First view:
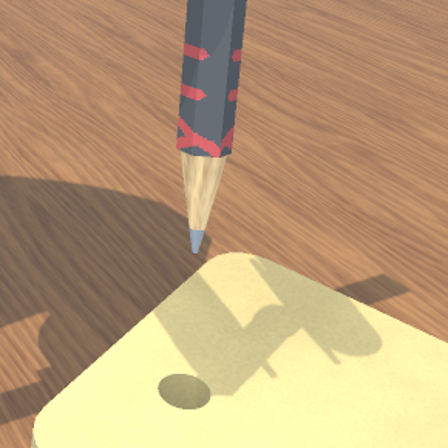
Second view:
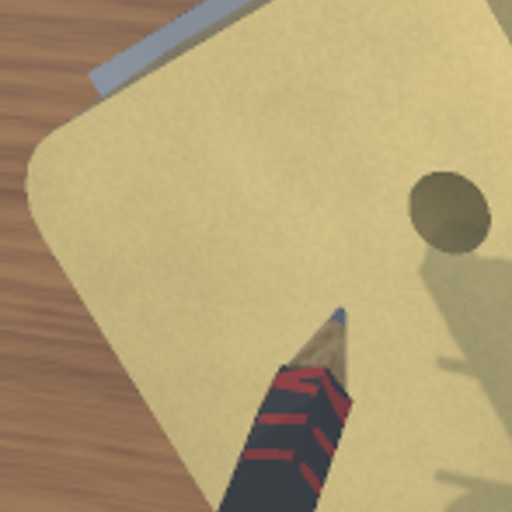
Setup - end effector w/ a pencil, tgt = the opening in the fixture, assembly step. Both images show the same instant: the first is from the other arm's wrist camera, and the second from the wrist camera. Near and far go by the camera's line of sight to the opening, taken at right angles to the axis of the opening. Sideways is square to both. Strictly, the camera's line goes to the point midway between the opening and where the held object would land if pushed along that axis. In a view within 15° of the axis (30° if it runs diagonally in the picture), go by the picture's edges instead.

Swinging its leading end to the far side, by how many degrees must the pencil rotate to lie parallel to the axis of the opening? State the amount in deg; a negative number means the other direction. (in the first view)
14.5
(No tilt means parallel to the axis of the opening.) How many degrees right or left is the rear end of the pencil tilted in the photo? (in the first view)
6.8° left.
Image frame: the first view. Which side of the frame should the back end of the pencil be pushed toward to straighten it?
Right
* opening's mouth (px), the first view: [184, 391]
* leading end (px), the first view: [195, 252]
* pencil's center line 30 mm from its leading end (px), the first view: [212, 59]
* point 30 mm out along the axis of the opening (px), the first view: [216, 253]
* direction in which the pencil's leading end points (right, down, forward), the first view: [-0.12, 0.90, 0.42]
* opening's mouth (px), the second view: [449, 212]
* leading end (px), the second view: [341, 310]
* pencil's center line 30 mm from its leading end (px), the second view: [276, 482]
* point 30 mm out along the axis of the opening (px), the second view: [321, 335]
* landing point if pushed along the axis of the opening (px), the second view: [465, 192]
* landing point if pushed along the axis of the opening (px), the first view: [166, 387]
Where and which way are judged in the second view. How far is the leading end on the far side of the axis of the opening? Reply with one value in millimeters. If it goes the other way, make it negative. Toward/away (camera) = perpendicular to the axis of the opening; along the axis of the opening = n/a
-3.3
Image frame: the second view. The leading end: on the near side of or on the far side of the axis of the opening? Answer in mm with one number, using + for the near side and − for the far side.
3.3
